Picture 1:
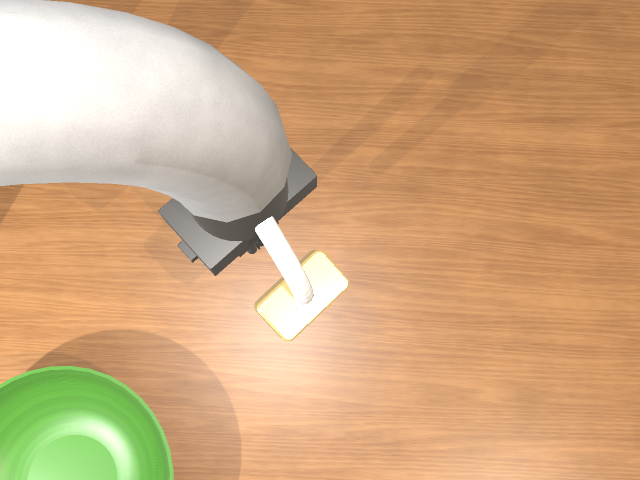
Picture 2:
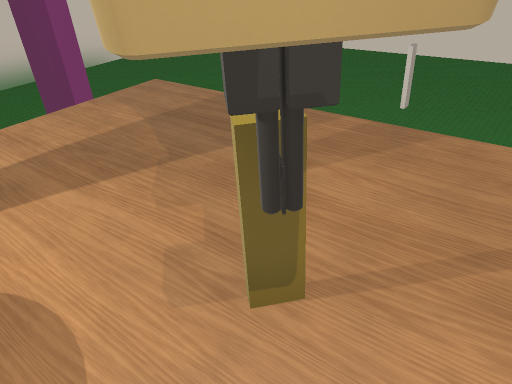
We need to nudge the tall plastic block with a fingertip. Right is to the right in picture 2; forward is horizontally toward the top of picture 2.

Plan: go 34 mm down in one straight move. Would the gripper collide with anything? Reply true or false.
false
